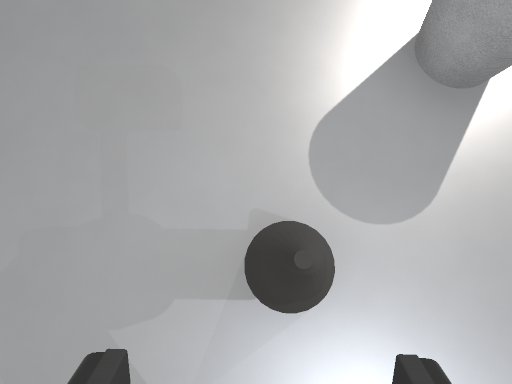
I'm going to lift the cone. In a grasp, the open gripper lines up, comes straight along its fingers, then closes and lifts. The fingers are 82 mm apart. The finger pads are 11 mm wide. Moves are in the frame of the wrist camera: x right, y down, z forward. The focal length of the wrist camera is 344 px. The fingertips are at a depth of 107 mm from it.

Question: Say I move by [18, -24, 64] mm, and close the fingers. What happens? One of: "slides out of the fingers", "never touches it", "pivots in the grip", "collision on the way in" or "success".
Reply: success

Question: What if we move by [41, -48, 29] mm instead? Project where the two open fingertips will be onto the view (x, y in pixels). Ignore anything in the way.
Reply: [261, 208] and [468, 212]

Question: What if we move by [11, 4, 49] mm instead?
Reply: [194, 319] and [375, 323]
